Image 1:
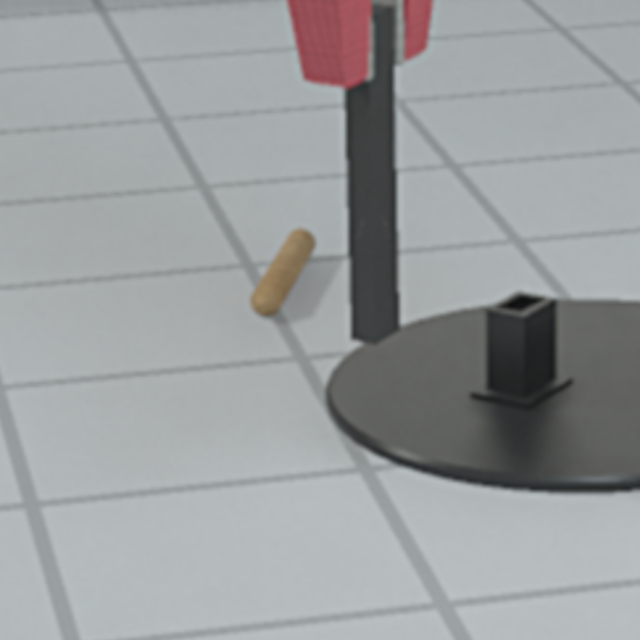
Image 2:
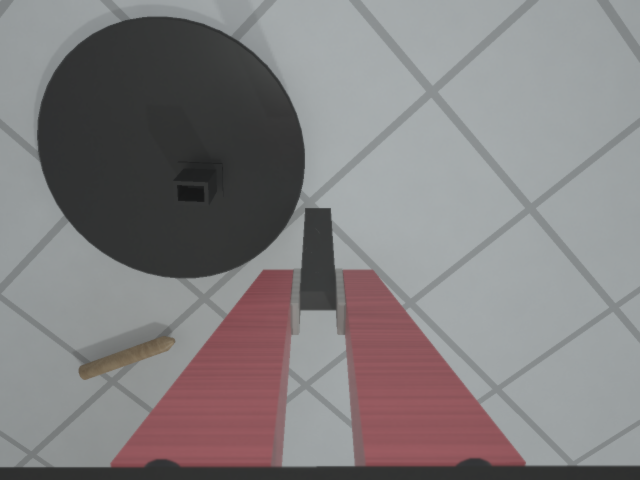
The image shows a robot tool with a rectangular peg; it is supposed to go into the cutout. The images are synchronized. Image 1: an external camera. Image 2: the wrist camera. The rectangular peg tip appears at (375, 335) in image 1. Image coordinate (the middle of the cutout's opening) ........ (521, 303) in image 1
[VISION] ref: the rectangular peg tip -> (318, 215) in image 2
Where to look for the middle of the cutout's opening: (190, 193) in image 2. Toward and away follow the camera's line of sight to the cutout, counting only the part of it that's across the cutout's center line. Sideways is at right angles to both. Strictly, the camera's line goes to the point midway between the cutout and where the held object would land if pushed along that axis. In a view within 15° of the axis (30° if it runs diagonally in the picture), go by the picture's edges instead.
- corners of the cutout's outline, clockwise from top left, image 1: (495, 307), (520, 293), (546, 298), (521, 312)
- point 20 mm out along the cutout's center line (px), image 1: (520, 193)
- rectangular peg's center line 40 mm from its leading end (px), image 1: (369, 99)
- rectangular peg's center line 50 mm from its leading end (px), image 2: (318, 291)
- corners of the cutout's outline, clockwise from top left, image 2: (177, 185), (204, 186), (204, 202), (177, 200)
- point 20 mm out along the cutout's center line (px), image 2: (175, 215)
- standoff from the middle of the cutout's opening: 6.1 mm
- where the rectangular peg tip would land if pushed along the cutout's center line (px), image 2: (318, 209)
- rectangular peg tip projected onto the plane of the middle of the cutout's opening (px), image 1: (376, 370)
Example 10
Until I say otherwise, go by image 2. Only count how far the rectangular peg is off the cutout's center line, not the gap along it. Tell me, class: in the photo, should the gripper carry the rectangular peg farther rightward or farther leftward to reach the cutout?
It should carry it farther leftward.
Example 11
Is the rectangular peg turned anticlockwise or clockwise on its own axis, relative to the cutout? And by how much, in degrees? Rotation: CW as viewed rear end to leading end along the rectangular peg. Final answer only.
anticlockwise, 3 deg
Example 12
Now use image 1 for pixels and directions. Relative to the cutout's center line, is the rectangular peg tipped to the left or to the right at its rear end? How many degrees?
0 deg
